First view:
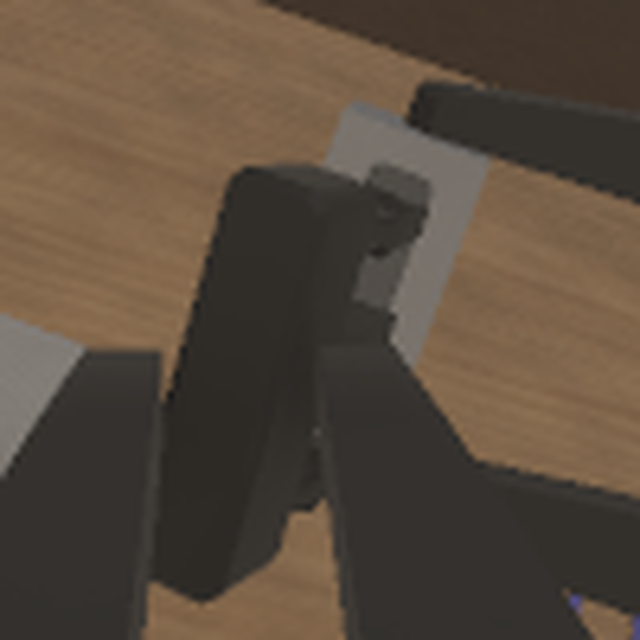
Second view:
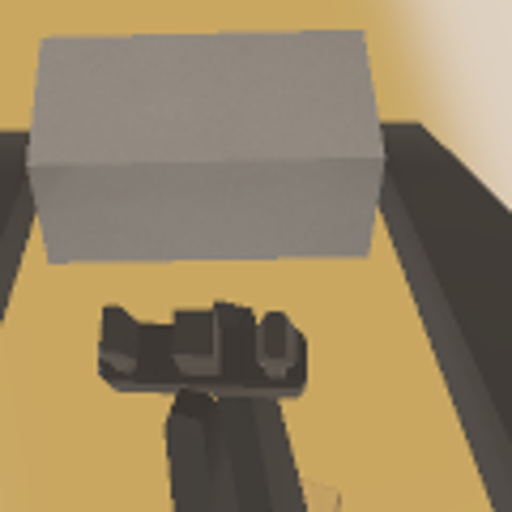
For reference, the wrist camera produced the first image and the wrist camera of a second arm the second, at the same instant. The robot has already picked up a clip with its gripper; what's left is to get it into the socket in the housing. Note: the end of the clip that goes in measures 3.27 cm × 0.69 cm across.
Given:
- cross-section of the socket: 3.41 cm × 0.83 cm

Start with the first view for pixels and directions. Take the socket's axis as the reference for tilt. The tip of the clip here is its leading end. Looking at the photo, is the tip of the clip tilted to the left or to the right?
To the right.

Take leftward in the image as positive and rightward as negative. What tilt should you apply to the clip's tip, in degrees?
15°

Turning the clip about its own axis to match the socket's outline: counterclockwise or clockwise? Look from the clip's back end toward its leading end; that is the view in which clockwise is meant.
clockwise

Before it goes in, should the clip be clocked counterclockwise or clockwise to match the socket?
clockwise

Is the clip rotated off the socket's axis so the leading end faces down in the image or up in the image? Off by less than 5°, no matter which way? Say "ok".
ok

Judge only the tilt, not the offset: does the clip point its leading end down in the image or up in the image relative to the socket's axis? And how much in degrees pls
down, 2°

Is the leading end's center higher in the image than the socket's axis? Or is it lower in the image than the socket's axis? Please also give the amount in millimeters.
higher, 2.3 mm

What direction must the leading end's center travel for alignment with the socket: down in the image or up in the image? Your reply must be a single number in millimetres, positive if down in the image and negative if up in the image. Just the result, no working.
2.3

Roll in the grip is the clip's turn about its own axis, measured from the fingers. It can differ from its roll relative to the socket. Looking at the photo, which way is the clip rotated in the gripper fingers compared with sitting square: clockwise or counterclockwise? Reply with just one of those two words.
clockwise

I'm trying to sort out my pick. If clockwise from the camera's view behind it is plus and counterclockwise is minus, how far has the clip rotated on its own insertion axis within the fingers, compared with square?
19°
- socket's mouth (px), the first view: (358, 298)
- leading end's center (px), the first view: (359, 333)
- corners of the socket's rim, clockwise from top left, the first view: (374, 158), (436, 182), (342, 438), (280, 412)
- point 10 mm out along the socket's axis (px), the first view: (351, 311)
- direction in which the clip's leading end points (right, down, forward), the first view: [0.43, 0.09, 0.90]
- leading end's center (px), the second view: (192, 331)
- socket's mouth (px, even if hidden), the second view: (209, 196)
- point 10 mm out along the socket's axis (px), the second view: (210, 234)
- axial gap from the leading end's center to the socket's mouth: 36.1 mm
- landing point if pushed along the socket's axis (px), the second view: (186, 209)
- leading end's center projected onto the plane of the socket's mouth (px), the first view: (381, 279)

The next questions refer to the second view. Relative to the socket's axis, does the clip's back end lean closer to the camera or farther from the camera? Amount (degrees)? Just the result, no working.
farther, 15°

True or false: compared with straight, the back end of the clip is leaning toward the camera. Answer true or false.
false
